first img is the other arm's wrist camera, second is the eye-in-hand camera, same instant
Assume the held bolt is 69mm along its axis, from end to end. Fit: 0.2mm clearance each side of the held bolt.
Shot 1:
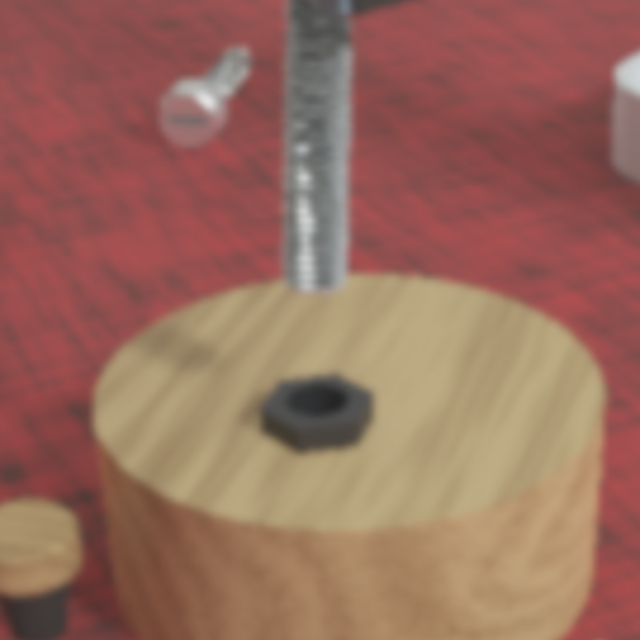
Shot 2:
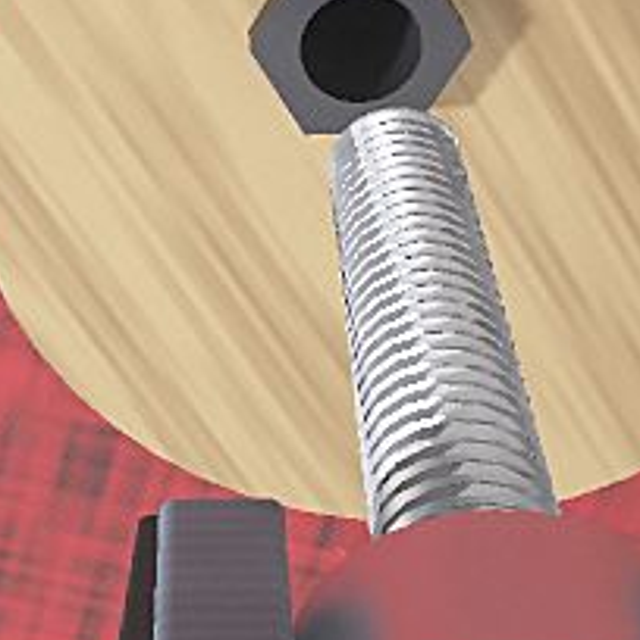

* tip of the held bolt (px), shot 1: (314,282)
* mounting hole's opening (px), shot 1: (317,400)
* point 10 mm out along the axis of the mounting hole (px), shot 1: (315,354)
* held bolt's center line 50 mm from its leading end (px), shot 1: (318,19)
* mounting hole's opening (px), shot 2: (360,47)
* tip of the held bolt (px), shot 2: (394,162)
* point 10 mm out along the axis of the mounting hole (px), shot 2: (369,86)
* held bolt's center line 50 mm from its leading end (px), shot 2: (472,568)
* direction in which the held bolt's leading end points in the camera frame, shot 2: [0.09, -0.50, 0.86]
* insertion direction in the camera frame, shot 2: [0.08, -0.45, 0.89]
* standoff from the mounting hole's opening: 24.3 mm
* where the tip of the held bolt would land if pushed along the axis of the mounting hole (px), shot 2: (369,58)
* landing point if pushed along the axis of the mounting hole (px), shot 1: (319,396)

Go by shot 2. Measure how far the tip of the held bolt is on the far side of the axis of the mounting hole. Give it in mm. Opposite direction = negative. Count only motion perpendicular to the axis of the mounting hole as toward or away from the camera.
1.4

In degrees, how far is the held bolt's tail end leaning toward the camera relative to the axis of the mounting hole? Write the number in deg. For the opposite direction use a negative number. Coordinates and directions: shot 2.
-3

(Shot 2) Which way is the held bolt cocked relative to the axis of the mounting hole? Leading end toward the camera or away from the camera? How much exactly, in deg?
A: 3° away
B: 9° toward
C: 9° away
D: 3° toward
D

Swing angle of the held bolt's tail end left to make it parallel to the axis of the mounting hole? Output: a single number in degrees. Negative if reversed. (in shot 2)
-1

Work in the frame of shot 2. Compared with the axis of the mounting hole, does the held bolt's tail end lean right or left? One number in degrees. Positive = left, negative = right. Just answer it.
1
